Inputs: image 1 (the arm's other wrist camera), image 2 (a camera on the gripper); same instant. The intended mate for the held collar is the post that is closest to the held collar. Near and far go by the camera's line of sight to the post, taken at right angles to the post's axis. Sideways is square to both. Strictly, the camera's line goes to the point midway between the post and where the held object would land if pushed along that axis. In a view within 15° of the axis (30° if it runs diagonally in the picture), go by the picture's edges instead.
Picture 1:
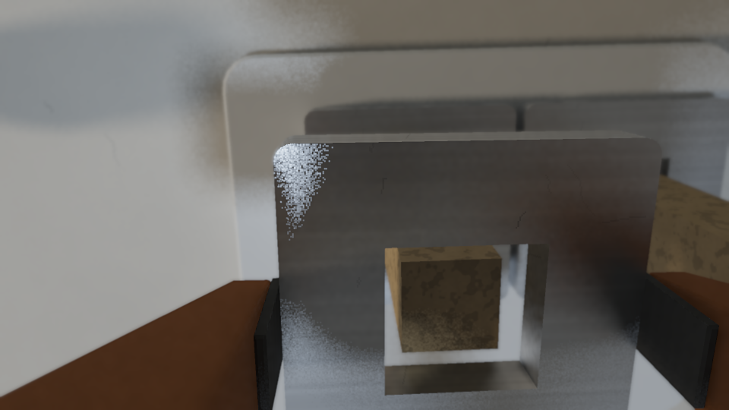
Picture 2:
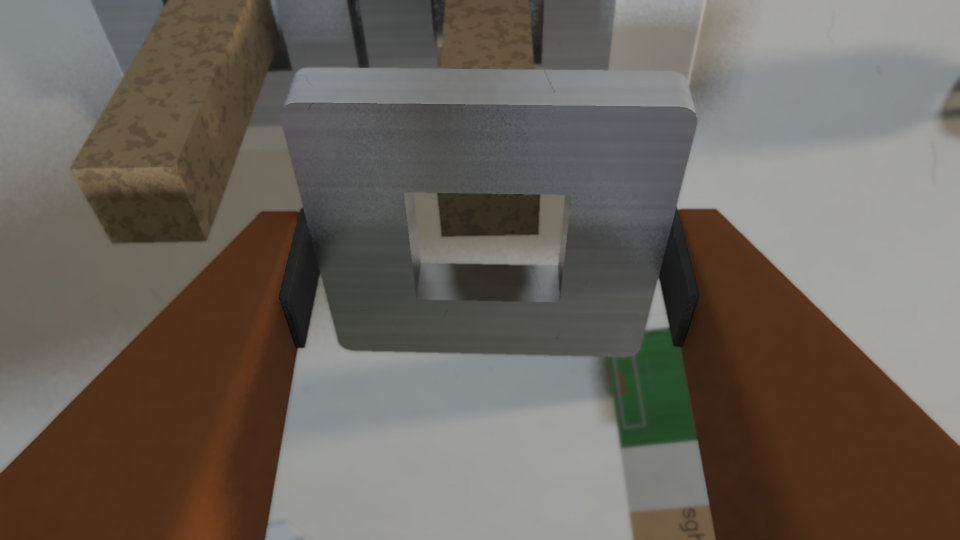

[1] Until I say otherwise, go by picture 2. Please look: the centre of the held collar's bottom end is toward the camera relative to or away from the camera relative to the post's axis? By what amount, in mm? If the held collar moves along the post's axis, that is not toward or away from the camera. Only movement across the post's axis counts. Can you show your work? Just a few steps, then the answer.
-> Picture 2: leading end at (489,214), post at (488,199)
Picture 1: leading end at (452,297), post at (450,306)
Let g be the gap along the axis, d the offset away from picture 2's camera, and s the offset to the right in picture 2
s ≈ 0.0 mm
In picture 2 it looks 2.1 mm out along the axis: 0.67 g + 0.74 d = 2.1
In picture 1 it looks -1.1 mm out along the axis: 0.47 g - 0.82 d - 0.34 s = -1.1
Solving: g = 1.0 mm, d = 1.9 mm
Answer: 1.9 mm away
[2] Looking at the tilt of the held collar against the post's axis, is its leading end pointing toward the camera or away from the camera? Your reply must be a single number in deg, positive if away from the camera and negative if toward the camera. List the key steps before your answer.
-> If it were straight, the held collar would be seen about 43° from end-on
It's seen about 43° from end-on
Its tail end leans 43 - 43 = 0°
Answer: 0
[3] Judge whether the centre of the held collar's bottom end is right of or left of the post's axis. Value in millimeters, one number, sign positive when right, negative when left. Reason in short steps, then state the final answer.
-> Leading end at (489,214), post at (488,199)
Gap along the axis ≈ 1.0 mm
Pushed straight on, it lands at (489,209)
Its miss has a component of 0.1 px right
Scale that way ≈ 6.75 px/mm
Offset = 0.1 / 6.75 = 0.0 mm
Answer: 0.0
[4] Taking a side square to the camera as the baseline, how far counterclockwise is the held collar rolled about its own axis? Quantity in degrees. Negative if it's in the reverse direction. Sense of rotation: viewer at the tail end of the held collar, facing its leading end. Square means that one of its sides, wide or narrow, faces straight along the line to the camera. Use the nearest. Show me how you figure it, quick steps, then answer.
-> Across its leading end, its midline runs from (323,211) to (657,216)
Square to the camera, that would run from (322,207) to (656,220)
So it's rolled about 2° counterclockwise
Answer: 2
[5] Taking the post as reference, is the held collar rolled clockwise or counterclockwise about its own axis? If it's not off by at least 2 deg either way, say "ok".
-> ok
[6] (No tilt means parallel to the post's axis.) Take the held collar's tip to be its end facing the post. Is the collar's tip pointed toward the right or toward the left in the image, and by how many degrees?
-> Toward the right, 2°
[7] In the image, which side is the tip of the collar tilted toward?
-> Right
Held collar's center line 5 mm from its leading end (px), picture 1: (460,312)
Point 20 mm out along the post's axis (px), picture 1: (482,381)
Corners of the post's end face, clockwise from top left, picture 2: (433,160), (541,158), (538,235), (441,237)
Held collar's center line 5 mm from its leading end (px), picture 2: (488,238)
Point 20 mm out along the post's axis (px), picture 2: (489,304)
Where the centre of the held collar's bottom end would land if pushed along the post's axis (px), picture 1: (451,295)
